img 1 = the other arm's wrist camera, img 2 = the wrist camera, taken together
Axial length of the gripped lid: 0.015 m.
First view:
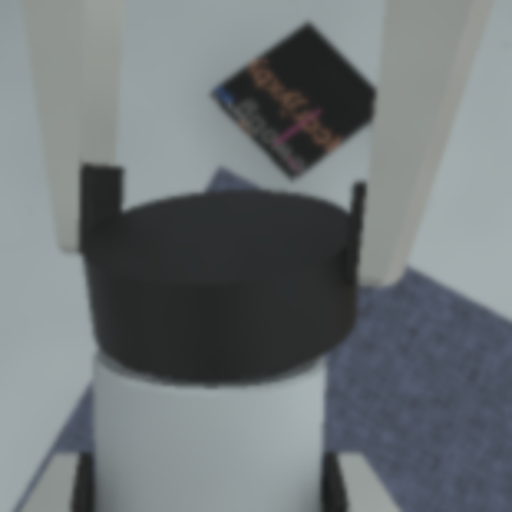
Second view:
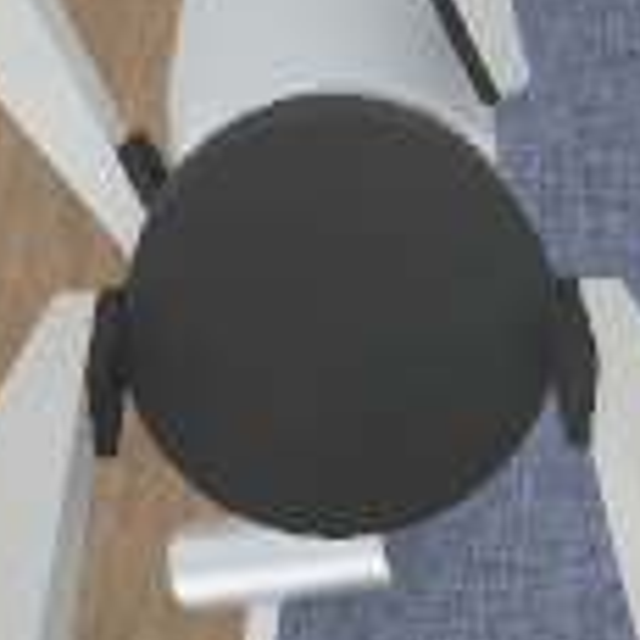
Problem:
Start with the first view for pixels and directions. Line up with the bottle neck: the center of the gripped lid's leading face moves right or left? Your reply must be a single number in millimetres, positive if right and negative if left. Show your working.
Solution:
Leading end at [224, 319], bottle neck at [208, 352]
Gap along the axis ≈ 4.7 mm
Pushed straight on, it lands at [223, 348]
Its miss has a component of 15.1 px right
Scale that way ≈ 6.15 px/mm
Offset = 15.1 / 6.15 = 2.5 mm
Answer: -2.5

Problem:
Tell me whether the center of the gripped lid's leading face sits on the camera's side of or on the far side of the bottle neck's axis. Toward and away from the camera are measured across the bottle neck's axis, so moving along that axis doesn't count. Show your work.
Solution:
The first view: leading end at [224, 319], bottle neck at [208, 352]
The second view: leading end at [333, 293], bottle neck at [343, 246]
Let g be the gap along the axis, d the offset away from the first view's camera, and s the offset to the right in the first view
s ≈ 2.5 mm
In the first view it looks 5.2 mm out along the axis: 0.96 g + 0.29 d = 5.2
In the second view it looks 4.8 mm out along the axis: 0.41 g + 0.86 d + 0.31 s = 4.8
Solving: g = 4.7 mm, d = 2.5 mm
Answer: Far side

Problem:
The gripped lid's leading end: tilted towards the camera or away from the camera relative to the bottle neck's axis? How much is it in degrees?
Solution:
Away, 9°

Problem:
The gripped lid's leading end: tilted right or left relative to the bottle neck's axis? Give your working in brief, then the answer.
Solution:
Leading end at [224, 319]
10 mm back along its center line: [220, 261]
If it were straight, that would be at [225, 258]
The difference has a component of 4.9 px left
At about 6.33 px/mm, that's 4.9 / 6.33 = 0.8 mm
Its back end leans asin(0.8 / 10) = 5° that way, so its leading end points right
Answer: Right

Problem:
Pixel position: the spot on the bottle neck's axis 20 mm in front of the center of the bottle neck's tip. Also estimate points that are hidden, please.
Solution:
[209, 227]

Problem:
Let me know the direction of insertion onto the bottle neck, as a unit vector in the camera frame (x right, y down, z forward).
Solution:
[0.00, 0.93, 0.36]

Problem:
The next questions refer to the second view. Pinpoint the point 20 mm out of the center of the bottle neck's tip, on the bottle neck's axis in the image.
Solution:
[351, 330]

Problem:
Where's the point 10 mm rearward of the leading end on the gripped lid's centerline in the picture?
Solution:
[337, 320]

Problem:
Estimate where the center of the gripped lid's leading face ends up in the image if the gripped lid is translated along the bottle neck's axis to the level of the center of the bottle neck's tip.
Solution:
[332, 275]
